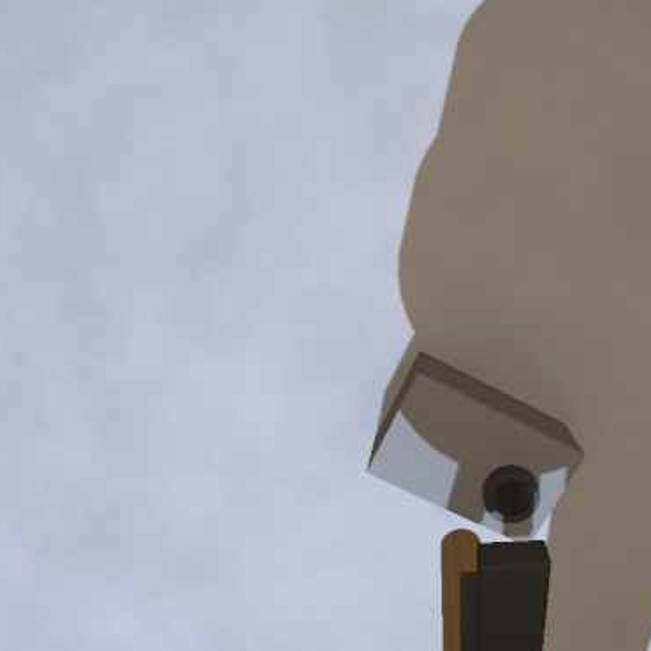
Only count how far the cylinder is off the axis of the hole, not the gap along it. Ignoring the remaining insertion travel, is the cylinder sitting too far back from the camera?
Yes.
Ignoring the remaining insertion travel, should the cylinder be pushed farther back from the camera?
No.
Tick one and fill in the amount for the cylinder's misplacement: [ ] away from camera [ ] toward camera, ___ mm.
Away from camera, 10 mm
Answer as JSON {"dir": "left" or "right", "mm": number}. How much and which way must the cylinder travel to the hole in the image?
{"dir": "right", "mm": 17}
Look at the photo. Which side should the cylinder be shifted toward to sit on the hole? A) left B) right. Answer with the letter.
B
